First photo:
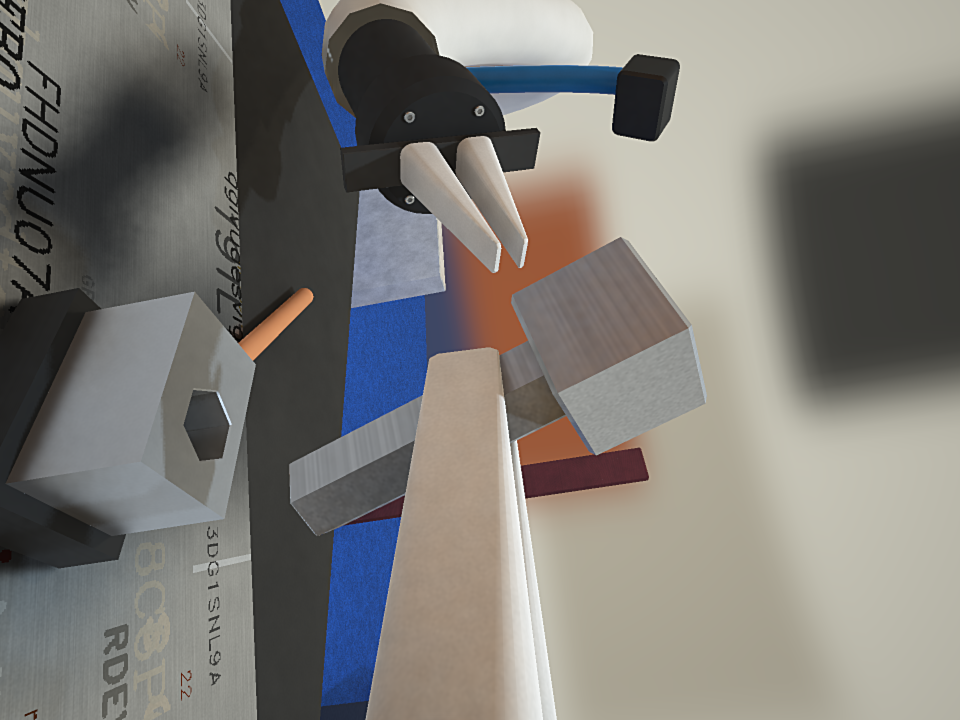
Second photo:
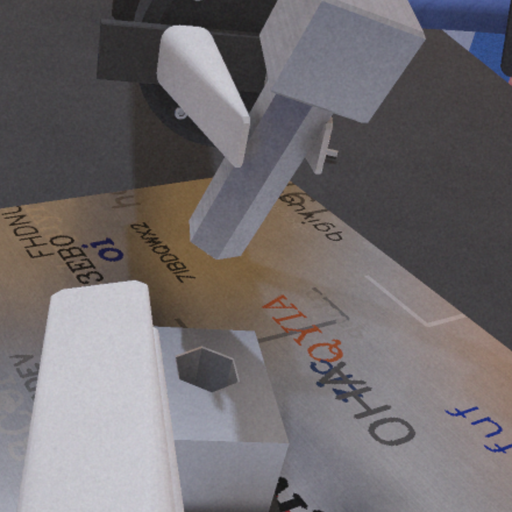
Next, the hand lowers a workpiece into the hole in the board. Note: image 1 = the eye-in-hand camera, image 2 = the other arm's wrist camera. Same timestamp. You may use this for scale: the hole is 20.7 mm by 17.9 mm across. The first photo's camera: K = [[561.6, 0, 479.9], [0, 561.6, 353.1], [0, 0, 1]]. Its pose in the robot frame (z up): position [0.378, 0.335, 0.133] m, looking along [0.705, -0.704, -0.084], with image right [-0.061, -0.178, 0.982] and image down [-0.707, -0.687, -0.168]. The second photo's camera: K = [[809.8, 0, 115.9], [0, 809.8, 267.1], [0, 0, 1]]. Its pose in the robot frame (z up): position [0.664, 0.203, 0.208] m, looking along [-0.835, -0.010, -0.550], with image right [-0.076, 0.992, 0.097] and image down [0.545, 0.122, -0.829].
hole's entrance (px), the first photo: [209, 424]
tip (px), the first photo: [312, 497]
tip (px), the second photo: [214, 239]
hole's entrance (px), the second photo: [206, 368]
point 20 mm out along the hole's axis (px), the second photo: [217, 316]
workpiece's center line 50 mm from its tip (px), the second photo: [291, 111]
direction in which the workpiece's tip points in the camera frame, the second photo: [-0.34, 0.67, 0.67]
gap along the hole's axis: 3.10 cm
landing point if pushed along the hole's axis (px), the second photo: [198, 318]
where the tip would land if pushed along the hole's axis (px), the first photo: [183, 517]
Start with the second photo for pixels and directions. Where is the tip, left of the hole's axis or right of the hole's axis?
left
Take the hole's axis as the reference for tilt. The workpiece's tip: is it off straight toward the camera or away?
Away, by 8°.
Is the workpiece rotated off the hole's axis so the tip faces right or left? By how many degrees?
left, 16°
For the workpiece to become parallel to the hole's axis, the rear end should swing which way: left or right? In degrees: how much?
left, 16°
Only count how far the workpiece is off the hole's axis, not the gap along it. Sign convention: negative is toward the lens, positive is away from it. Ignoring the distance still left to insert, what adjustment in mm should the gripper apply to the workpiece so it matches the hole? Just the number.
-24.7
